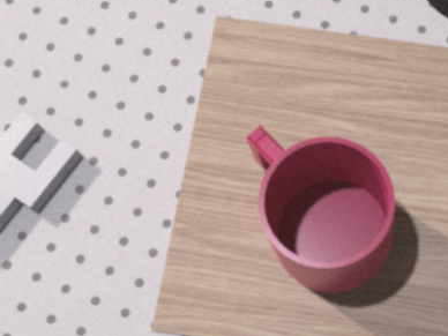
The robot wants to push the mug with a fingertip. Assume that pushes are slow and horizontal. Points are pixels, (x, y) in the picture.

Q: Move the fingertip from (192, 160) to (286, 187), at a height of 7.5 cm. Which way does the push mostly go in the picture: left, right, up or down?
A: right

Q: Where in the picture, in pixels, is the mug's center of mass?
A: (324, 214)

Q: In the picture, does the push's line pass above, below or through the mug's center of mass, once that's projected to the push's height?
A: Through it

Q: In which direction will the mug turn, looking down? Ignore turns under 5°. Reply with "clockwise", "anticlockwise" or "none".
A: none
